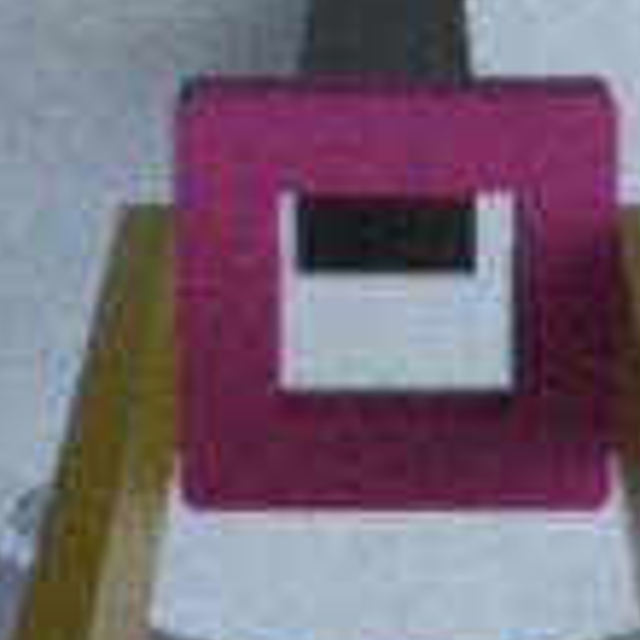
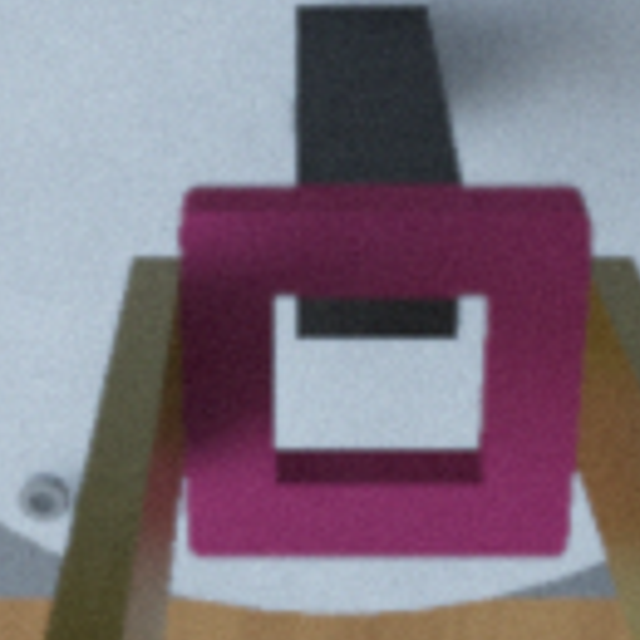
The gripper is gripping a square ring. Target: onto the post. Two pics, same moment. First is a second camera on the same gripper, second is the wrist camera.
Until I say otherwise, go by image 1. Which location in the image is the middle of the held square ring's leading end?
(395, 279)
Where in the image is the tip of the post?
(385, 190)
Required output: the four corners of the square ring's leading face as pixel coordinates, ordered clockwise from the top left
(178, 74), (613, 74), (604, 476), (186, 477)
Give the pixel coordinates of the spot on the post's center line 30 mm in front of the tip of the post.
(383, 334)
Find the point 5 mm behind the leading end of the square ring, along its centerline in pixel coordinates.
(395, 305)
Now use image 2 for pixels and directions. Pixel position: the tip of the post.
(379, 266)
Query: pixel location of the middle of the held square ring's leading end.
(378, 359)
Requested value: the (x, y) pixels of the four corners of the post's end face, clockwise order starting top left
(296, 191), (465, 191), (458, 339), (296, 339)
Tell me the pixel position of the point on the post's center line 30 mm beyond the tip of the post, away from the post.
(395, 437)
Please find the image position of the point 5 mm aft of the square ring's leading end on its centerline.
(381, 389)
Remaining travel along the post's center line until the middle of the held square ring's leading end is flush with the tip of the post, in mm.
18.5 mm
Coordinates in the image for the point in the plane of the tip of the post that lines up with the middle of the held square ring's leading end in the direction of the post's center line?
(370, 261)
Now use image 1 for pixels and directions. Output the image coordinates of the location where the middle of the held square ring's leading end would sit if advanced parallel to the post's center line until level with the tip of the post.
(395, 195)
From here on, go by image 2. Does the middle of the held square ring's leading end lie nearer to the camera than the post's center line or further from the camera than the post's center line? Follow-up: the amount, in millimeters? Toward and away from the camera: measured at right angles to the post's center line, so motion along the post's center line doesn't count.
0.6 mm nearer
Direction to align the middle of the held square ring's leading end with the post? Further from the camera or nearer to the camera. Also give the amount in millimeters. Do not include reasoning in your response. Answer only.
0.6 mm further
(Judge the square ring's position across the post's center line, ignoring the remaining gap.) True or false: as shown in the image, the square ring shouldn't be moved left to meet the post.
True
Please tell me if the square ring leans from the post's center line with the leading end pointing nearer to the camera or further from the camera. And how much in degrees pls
0.0°
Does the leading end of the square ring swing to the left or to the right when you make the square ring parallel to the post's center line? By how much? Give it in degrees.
0.1° left
